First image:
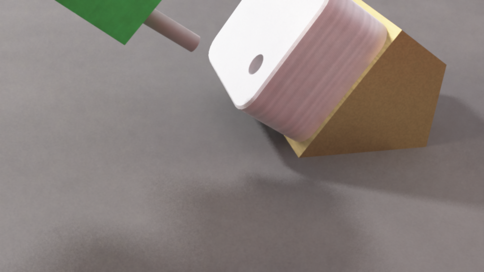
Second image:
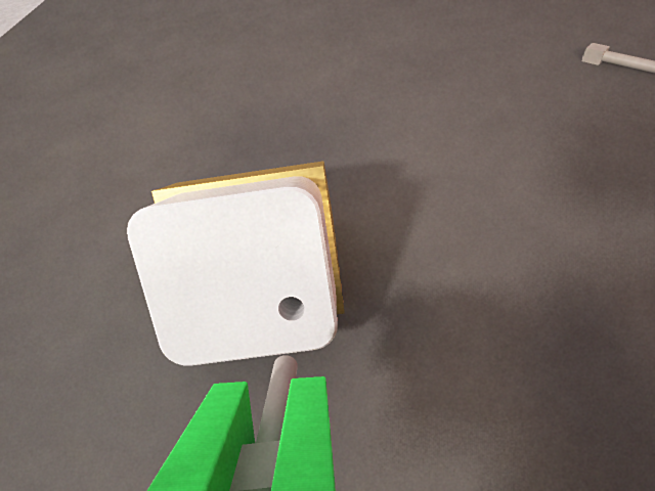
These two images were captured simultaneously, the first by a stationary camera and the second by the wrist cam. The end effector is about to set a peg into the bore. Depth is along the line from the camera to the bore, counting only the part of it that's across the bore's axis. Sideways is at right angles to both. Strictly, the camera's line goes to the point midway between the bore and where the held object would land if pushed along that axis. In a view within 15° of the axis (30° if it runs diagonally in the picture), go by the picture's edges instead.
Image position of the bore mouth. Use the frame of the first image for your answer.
(255, 64)

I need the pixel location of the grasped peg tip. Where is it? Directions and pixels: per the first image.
(194, 44)

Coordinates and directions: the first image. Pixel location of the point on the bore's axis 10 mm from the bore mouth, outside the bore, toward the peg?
(234, 50)

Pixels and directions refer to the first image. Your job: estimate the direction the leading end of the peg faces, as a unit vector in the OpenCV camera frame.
[0.77, 0.42, 0.49]

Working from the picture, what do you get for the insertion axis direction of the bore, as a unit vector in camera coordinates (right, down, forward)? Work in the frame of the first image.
[0.77, 0.42, 0.49]

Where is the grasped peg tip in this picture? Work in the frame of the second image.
(285, 365)

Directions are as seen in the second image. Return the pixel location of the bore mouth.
(291, 308)

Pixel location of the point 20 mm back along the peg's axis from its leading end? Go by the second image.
(276, 419)

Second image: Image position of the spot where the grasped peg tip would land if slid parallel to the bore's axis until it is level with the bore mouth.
(293, 324)

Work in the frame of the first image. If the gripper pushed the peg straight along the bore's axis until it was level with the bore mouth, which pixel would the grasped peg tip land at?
(246, 75)

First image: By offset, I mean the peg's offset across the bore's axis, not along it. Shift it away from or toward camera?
Toward

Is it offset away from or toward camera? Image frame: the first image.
Away

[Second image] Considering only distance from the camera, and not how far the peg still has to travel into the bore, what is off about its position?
It is too far from the camera

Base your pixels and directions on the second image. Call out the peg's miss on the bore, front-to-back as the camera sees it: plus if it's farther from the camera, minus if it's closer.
+5.0 mm
